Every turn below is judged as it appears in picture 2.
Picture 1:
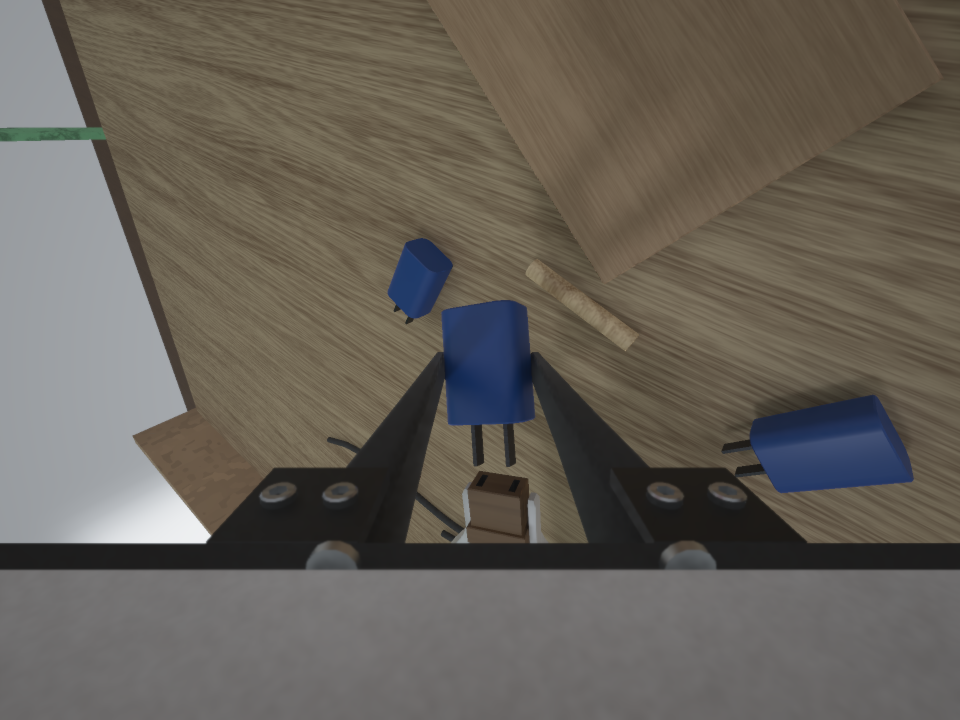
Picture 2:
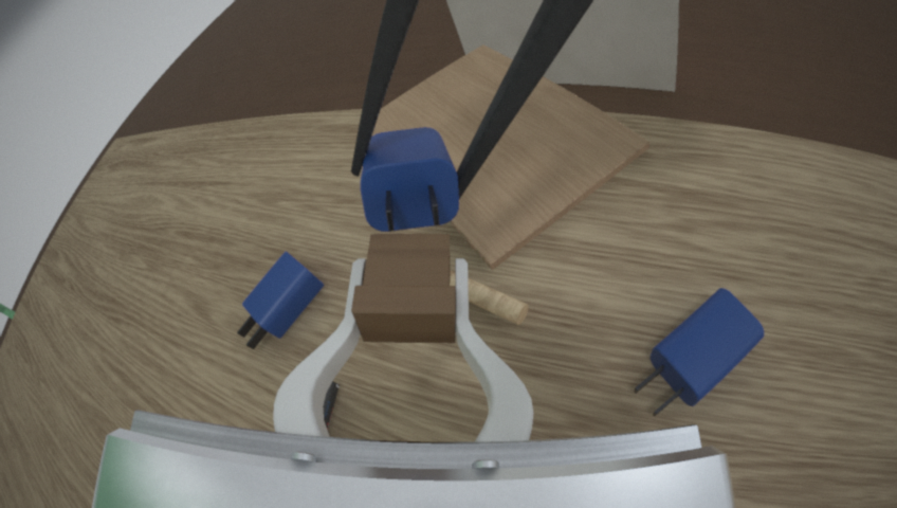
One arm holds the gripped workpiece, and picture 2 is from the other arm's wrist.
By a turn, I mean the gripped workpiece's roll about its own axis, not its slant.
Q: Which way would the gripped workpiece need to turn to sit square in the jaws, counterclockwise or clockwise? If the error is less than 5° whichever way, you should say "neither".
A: clockwise
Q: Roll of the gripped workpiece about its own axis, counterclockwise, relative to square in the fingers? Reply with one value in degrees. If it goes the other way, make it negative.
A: +25
